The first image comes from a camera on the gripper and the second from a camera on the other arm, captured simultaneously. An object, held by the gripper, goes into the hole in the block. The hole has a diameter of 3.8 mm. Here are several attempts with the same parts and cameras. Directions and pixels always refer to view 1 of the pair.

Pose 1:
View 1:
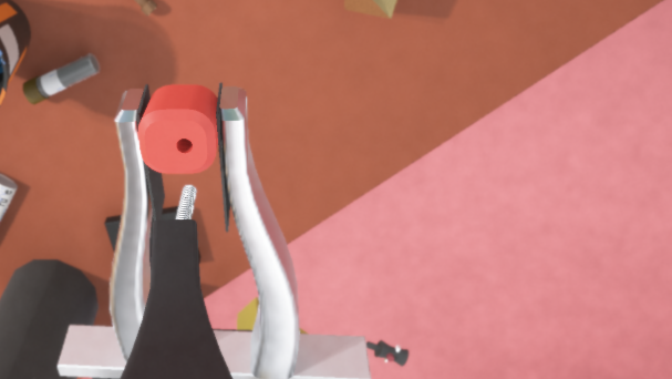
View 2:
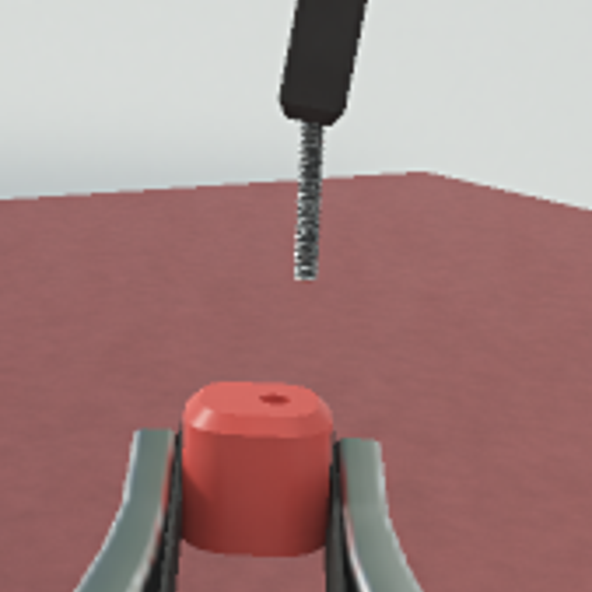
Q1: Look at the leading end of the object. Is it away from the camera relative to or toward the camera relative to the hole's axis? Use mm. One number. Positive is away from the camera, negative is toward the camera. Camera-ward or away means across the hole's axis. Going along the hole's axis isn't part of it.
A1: 1.3
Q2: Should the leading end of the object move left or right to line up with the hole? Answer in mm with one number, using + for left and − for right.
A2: 3.5

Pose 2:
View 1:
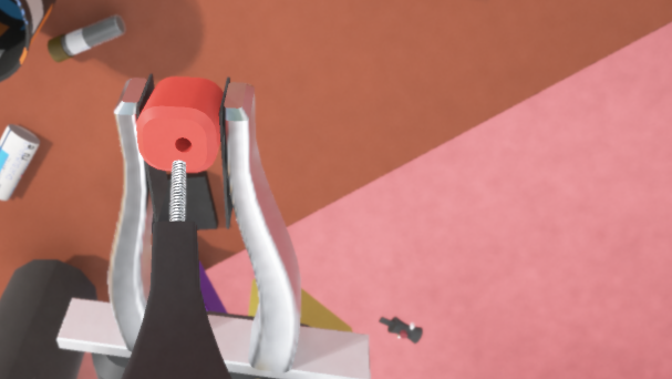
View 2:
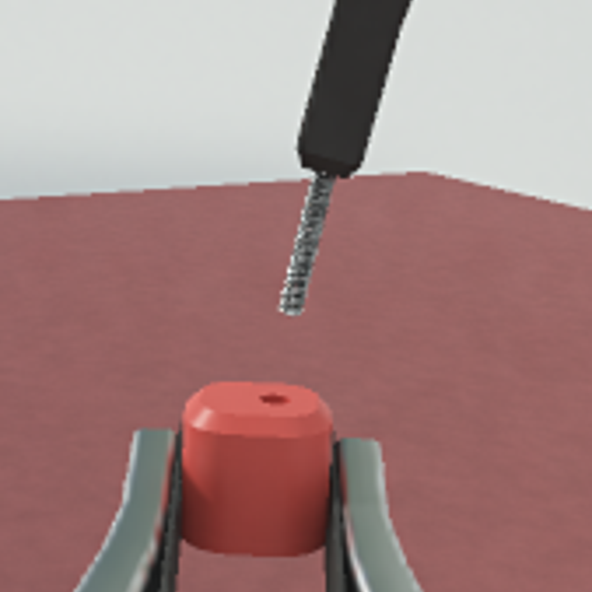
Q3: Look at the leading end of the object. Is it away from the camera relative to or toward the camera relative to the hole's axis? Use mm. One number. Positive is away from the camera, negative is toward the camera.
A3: -2.4
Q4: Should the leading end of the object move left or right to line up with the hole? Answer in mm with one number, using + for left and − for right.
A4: 0.6

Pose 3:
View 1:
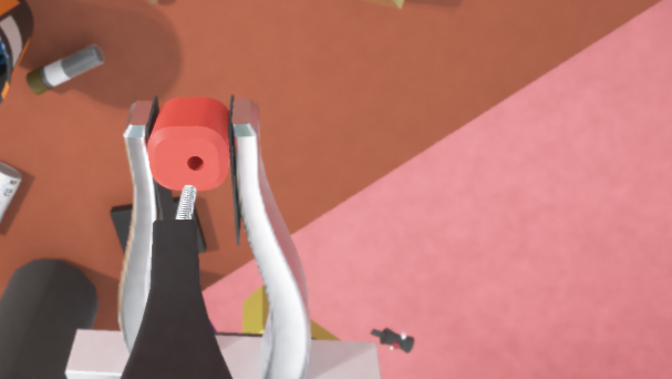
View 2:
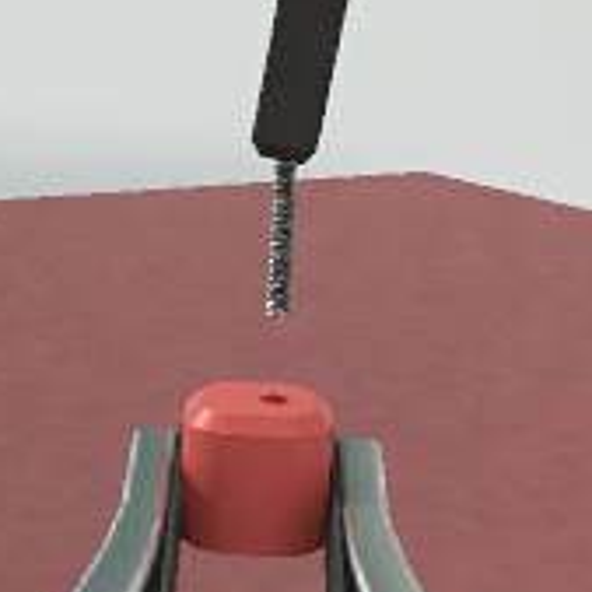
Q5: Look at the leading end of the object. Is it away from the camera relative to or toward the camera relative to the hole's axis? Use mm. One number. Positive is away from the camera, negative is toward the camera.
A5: 0.0
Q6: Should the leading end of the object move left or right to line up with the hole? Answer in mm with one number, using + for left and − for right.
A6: 0.0
